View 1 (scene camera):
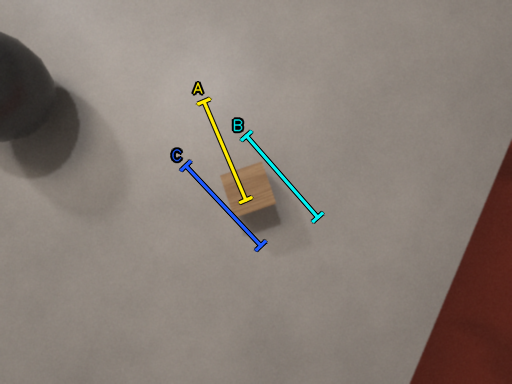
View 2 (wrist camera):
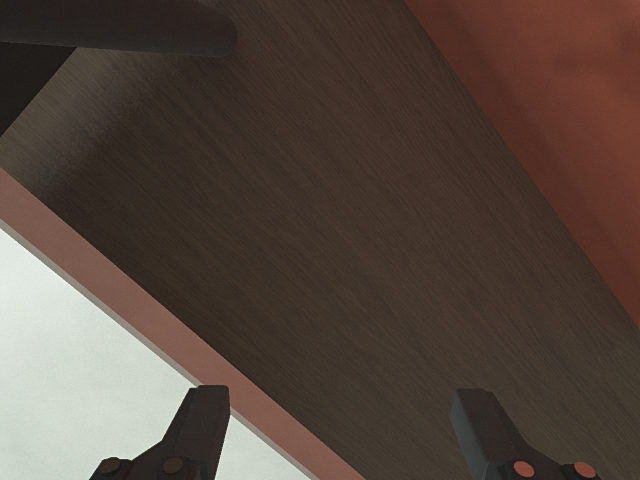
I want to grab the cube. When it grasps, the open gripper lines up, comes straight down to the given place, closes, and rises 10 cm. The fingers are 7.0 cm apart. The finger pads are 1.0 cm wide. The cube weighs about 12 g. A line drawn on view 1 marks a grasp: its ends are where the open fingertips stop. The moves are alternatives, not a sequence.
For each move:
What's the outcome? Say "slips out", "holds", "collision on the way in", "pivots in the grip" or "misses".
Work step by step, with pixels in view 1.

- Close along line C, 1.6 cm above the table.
Open fingertips: (185, 165) and (260, 245)
Way in: clear.
The fingers overlap it by 1.1 cm from their tips.
They meet a corner or a slope.
That's too steep for friction to hold.
Answer: slips out

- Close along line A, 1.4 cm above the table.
Open fingertips: (203, 101) and (245, 200)
Way in: a finger hits the cube at (253, 197).
Answer: collision on the way in
